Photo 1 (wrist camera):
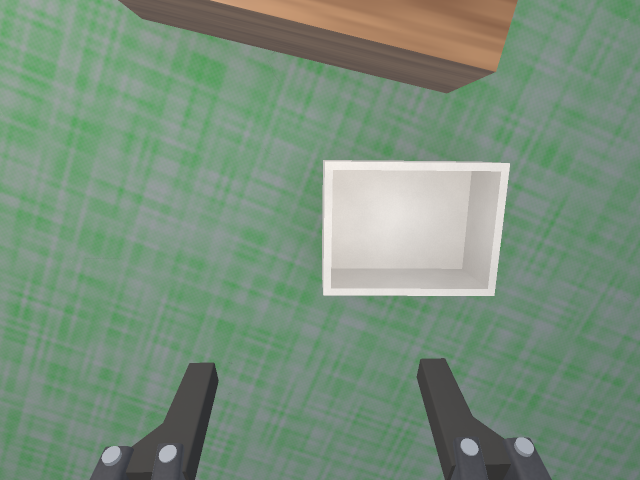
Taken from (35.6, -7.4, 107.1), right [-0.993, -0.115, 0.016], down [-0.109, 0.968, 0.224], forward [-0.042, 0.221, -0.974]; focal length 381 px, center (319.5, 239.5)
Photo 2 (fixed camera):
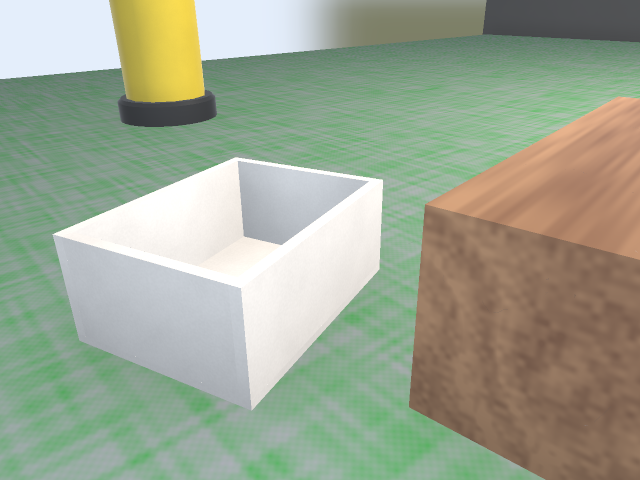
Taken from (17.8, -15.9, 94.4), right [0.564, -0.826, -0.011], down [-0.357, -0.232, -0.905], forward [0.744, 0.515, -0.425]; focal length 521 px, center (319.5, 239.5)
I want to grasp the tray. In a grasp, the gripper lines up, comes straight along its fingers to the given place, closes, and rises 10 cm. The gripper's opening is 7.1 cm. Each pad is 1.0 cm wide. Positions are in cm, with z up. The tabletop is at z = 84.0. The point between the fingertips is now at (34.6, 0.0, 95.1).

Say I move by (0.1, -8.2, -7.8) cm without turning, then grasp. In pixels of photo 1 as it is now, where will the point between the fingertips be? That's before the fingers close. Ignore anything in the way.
(333, 139)

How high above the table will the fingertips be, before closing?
3.3 cm

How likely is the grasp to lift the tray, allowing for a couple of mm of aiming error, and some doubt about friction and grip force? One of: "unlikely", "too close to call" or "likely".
unlikely

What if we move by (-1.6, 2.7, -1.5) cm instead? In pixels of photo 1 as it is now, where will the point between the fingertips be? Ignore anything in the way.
(348, 411)

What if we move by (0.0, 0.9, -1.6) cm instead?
(315, 367)

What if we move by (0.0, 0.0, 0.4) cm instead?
(318, 377)

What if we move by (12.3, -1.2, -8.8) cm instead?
(100, 243)

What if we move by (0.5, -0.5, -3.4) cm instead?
(307, 316)

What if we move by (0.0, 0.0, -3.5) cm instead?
(317, 326)

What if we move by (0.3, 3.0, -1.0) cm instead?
(302, 423)
